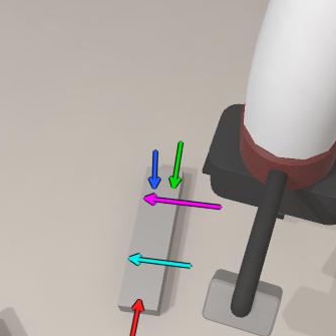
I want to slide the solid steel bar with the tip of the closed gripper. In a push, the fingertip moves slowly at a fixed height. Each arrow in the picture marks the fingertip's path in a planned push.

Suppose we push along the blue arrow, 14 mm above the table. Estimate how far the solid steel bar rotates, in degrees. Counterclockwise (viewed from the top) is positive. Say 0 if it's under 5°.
0
